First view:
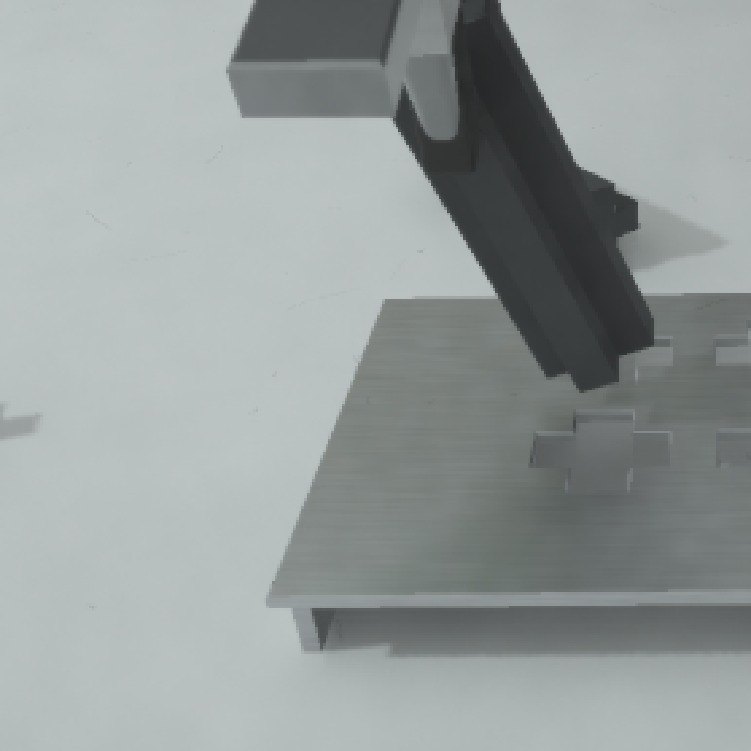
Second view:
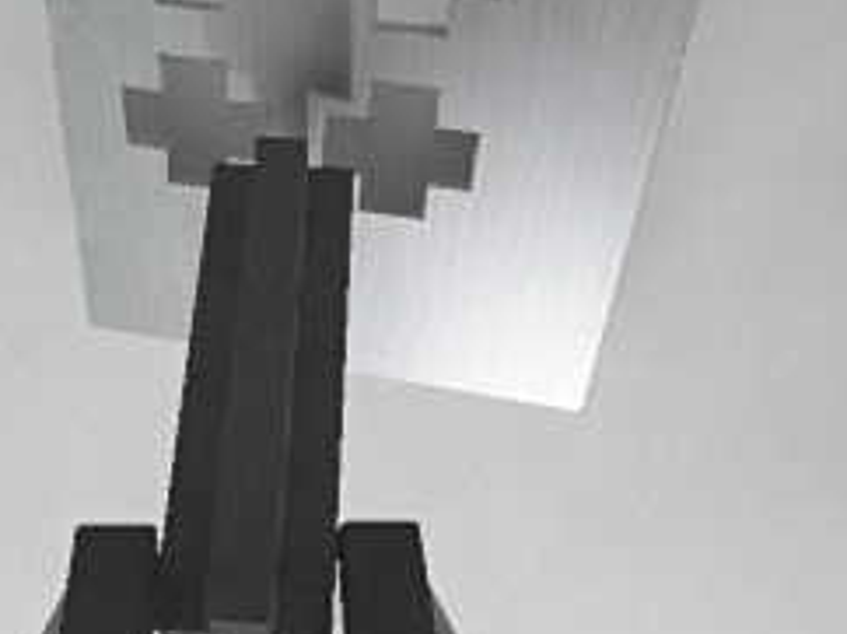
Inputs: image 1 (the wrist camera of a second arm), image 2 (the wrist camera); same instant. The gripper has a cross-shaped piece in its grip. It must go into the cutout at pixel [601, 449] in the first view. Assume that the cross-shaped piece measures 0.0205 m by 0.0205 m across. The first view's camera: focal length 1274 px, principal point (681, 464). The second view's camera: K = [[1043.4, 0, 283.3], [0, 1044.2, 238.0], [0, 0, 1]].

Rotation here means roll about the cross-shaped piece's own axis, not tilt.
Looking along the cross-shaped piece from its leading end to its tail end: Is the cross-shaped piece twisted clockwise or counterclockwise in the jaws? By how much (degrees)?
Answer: 3.4° clockwise
